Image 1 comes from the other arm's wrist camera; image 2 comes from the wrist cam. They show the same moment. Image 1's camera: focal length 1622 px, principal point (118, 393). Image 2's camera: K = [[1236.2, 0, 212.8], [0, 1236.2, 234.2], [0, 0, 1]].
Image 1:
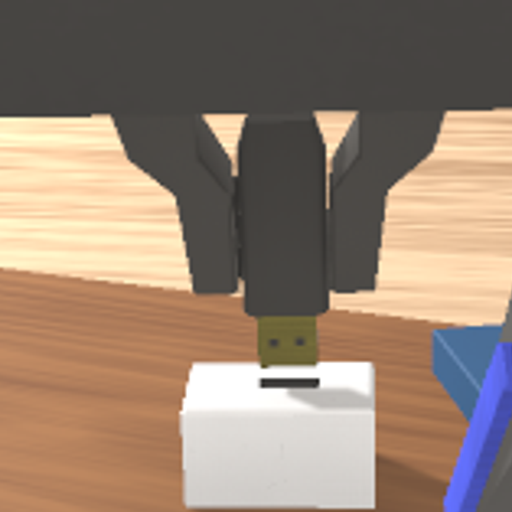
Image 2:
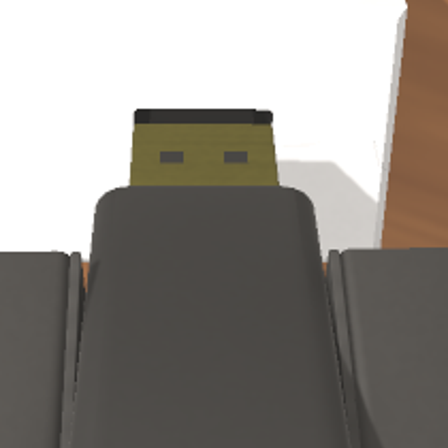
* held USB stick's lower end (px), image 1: (288, 363)
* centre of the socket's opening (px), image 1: (289, 382)
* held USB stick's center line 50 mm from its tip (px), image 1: (279, 127)
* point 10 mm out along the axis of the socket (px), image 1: (288, 337)
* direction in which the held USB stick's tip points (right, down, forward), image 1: [0.08, 0.90, 0.43]
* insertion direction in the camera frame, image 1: [0.06, 0.92, 0.39]
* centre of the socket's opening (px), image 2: (202, 133)
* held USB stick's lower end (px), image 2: (202, 145)
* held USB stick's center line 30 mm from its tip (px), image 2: (207, 376)
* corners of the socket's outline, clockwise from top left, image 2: (133, 108), (273, 109), (270, 158), (133, 158)
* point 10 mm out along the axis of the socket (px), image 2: (206, 189)
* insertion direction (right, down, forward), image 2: [-0.03, -0.53, 0.85]
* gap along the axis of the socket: 4 mm
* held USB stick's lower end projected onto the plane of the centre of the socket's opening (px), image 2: (201, 124)
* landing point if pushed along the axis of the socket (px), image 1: (288, 381)
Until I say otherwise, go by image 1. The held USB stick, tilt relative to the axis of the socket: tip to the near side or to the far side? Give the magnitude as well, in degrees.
far side, 2.9 deg
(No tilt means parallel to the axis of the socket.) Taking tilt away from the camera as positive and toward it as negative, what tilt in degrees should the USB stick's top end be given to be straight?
+2.9°
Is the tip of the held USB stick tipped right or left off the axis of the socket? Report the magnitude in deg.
right, 0.9 deg
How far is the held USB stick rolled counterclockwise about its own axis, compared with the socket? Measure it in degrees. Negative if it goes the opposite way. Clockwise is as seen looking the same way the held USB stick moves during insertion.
0.6
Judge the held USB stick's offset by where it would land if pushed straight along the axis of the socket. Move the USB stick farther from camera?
No
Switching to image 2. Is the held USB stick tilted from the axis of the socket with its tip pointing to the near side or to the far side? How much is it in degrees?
near side, 2.9 deg
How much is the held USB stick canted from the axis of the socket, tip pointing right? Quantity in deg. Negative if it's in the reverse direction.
1.0
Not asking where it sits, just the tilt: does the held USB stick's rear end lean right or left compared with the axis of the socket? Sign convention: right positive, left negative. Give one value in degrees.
-1.0
